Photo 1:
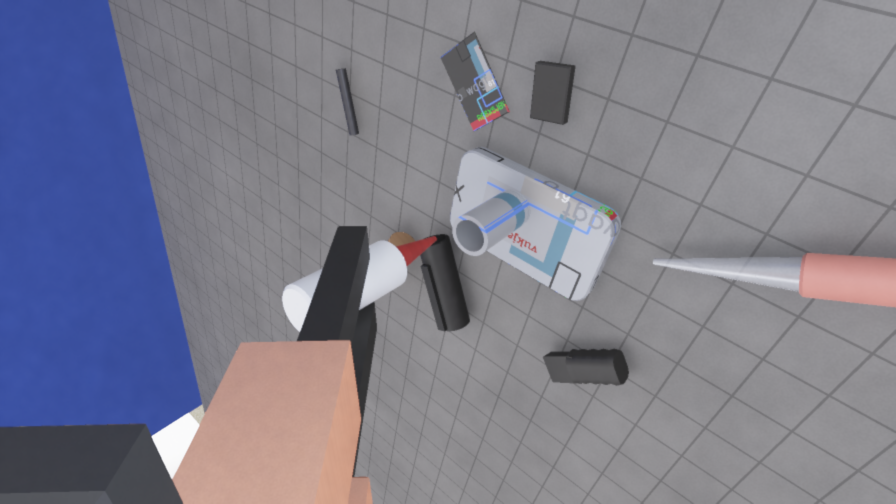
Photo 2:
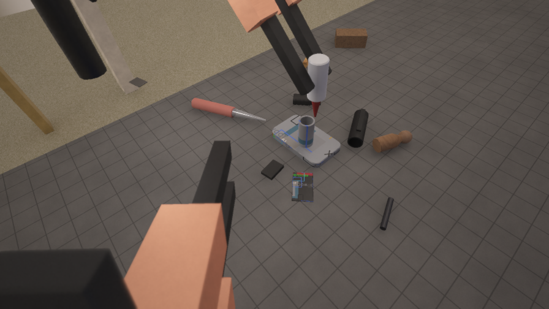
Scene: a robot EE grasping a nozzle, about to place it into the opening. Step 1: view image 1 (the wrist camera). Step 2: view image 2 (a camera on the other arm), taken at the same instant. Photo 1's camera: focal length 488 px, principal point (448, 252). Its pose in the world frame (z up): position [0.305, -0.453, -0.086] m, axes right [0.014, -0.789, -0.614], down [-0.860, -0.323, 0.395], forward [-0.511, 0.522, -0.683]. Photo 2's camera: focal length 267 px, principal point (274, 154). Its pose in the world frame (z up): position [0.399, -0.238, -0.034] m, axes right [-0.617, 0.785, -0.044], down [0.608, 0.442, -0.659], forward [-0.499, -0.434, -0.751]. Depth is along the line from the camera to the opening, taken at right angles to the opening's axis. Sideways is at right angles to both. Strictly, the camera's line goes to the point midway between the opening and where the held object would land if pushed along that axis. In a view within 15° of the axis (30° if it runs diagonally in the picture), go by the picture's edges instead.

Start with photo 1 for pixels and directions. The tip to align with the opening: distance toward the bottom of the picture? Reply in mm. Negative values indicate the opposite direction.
6.6
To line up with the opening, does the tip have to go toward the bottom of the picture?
Yes
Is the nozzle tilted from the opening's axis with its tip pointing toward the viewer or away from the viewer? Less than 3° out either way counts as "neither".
neither
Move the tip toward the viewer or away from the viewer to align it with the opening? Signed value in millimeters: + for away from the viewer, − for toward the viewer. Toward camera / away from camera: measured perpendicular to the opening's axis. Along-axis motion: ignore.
-7.1
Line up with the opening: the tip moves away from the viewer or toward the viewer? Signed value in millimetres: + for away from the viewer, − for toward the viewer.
-7.1
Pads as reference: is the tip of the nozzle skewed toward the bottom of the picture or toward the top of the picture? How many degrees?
Down, 3°
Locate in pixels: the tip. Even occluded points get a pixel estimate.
(434, 238)
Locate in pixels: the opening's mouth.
(469, 235)
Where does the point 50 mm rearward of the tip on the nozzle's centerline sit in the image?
(339, 290)
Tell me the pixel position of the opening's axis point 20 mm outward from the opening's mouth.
(439, 255)
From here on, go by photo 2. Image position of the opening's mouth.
(306, 120)
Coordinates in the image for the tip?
(315, 116)
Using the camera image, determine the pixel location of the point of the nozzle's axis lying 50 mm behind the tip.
(317, 75)
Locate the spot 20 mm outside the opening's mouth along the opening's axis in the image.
(307, 106)
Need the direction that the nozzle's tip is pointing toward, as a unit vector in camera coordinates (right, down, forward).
[0.07, 0.64, 0.77]
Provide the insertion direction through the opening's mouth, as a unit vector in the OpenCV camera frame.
[0.04, 0.66, 0.75]
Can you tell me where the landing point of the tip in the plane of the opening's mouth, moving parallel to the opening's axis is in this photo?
(314, 124)
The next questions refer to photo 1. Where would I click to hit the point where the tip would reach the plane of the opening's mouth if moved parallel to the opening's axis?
(450, 228)
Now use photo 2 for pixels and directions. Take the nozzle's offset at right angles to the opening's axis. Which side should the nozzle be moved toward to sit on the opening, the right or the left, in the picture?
left
